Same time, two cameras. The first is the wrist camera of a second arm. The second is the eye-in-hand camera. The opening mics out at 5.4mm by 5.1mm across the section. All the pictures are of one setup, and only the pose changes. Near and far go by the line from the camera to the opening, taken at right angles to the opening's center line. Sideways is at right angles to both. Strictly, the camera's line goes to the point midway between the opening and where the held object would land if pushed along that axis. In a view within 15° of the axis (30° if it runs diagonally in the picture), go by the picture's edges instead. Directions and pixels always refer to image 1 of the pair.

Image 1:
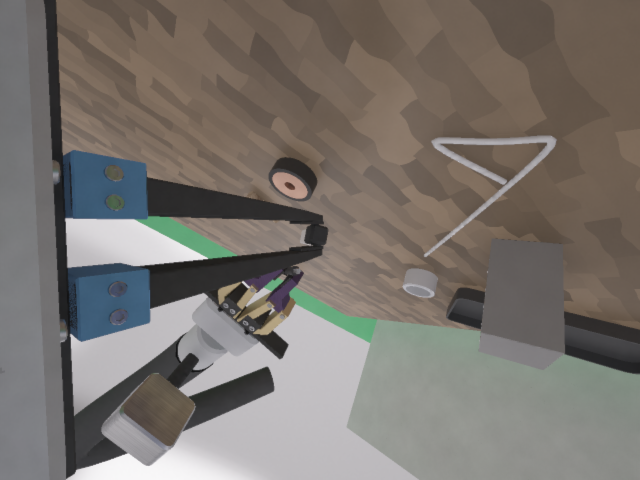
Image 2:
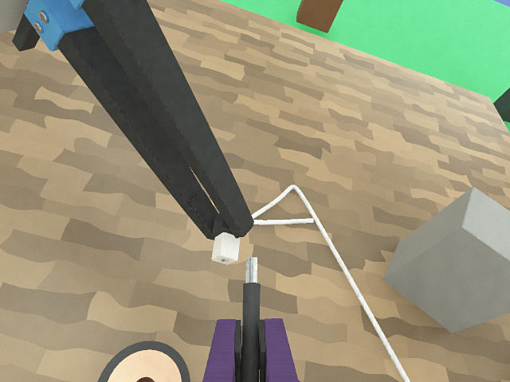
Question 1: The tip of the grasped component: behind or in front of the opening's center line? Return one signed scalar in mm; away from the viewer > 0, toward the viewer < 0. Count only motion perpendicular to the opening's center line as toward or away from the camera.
-7
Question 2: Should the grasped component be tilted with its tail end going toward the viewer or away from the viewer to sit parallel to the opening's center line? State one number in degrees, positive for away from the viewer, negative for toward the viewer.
-5
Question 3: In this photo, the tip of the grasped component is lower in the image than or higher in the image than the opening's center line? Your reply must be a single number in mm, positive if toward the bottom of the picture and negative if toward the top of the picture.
23
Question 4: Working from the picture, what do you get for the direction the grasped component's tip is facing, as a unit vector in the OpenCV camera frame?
[0.32, -0.10, -0.94]
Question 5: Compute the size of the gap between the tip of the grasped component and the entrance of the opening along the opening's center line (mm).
5 mm

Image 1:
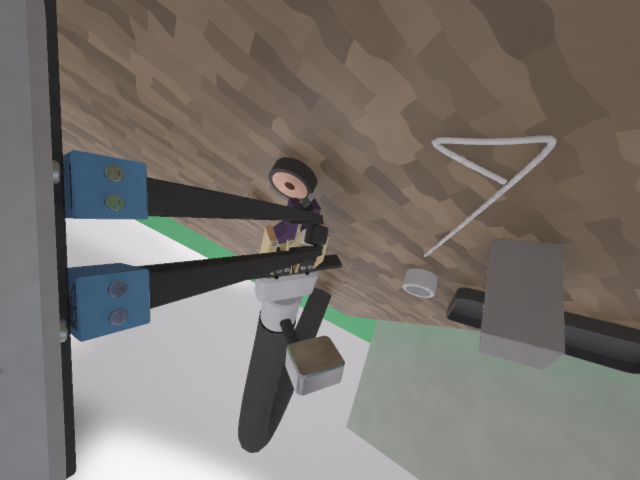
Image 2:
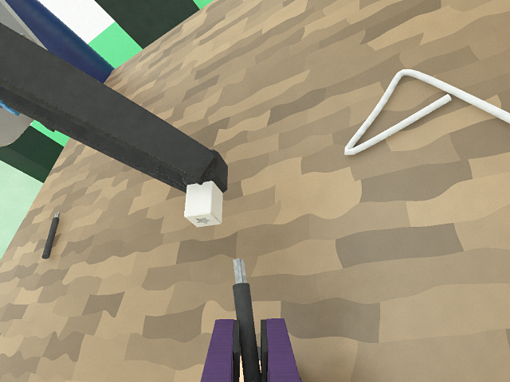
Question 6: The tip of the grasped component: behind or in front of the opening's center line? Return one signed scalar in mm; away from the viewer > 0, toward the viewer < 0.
21
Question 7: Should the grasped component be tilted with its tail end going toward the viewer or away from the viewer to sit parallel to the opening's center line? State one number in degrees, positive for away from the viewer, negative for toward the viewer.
-6
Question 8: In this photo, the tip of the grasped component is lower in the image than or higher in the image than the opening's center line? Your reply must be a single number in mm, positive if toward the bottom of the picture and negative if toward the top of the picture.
-27
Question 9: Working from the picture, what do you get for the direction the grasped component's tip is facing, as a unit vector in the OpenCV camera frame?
[0.29, -0.12, -0.95]
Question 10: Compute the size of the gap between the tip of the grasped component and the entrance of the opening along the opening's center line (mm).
3 mm

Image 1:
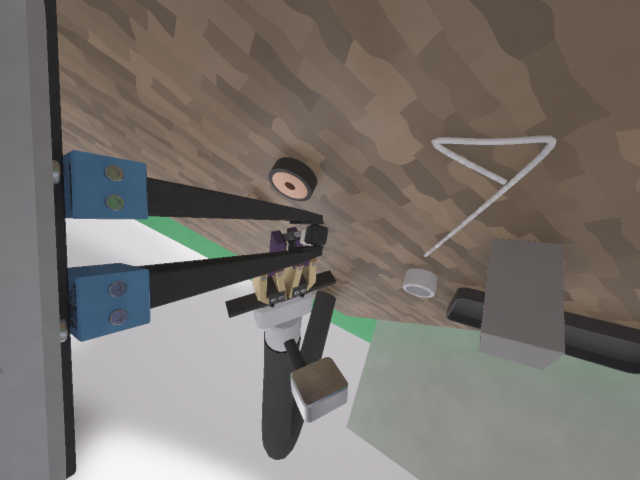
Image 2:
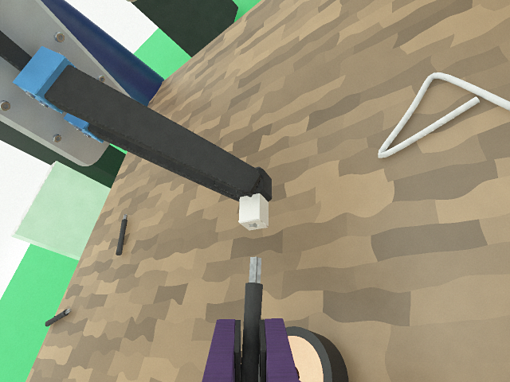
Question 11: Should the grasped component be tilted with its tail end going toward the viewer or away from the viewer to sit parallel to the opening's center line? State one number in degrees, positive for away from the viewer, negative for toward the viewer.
2
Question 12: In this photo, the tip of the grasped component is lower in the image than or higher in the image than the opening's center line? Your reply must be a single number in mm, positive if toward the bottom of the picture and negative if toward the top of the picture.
-5
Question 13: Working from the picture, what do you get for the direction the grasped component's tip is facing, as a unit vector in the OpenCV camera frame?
[0.45, -0.07, -0.89]
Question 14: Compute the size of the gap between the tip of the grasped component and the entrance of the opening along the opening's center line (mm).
12 mm

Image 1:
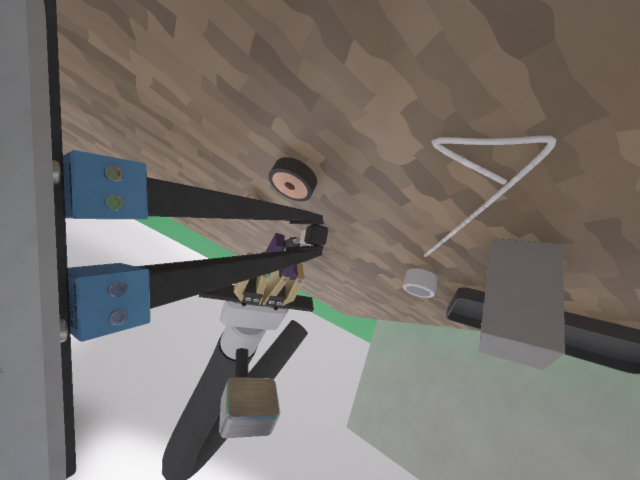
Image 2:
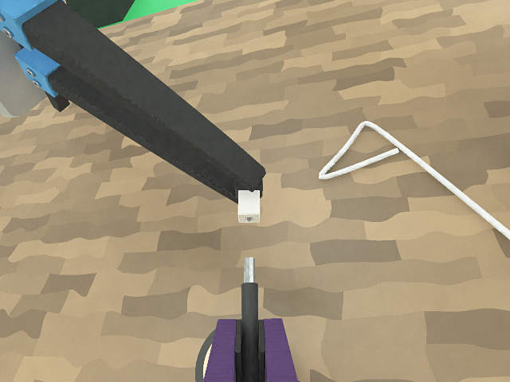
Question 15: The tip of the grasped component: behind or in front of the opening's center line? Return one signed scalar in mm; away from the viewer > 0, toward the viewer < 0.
0
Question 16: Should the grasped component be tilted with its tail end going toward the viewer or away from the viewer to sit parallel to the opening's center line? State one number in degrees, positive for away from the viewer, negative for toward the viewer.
0
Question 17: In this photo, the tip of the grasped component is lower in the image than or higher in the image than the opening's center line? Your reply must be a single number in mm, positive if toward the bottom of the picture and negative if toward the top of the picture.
0
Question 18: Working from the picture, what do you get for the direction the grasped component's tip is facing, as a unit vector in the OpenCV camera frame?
[0.41, -0.09, -0.91]
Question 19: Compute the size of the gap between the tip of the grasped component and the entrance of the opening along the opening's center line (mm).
17 mm

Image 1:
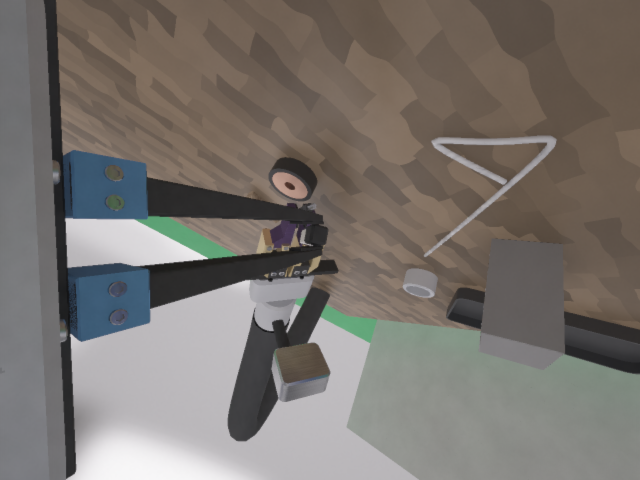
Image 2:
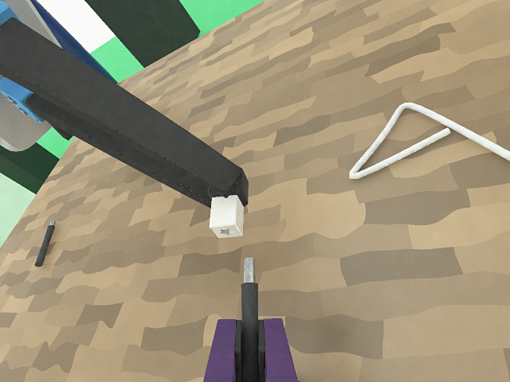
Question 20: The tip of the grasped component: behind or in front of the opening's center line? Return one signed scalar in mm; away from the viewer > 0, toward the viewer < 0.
16
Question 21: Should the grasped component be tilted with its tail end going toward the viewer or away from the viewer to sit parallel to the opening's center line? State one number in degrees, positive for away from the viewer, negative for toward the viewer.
-3
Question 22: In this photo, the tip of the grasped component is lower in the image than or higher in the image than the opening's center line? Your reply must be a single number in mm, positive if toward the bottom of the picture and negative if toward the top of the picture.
-20
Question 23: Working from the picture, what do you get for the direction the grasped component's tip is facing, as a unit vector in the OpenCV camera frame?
[0.38, -0.03, -0.92]
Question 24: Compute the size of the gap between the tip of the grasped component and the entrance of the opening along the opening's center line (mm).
0 mm

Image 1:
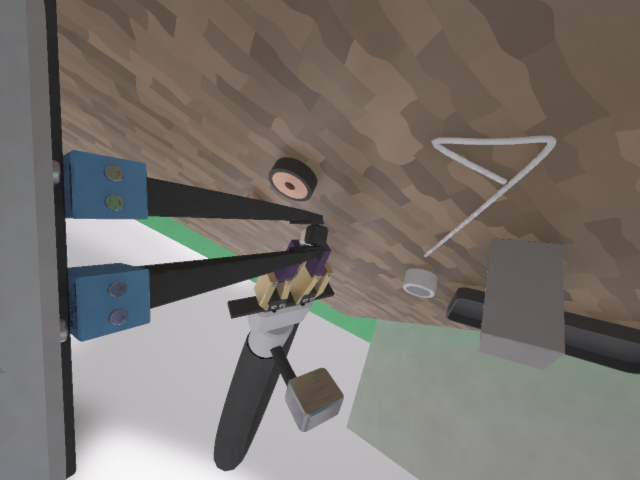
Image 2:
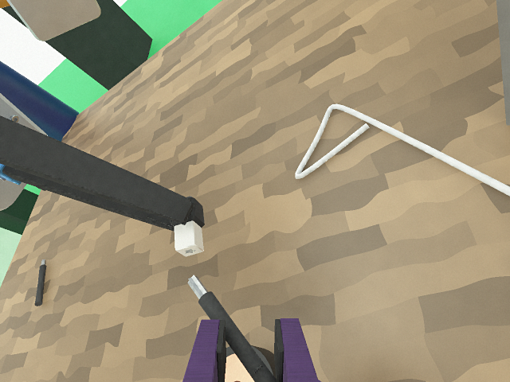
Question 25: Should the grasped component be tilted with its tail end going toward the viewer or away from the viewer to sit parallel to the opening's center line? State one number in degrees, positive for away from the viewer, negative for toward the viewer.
-27
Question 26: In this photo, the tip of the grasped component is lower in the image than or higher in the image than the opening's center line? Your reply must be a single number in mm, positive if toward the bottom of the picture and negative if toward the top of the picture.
1
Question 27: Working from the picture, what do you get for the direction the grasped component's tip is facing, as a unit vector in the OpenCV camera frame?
[-0.10, -0.19, -0.98]
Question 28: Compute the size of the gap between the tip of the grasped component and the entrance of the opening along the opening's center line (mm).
12 mm
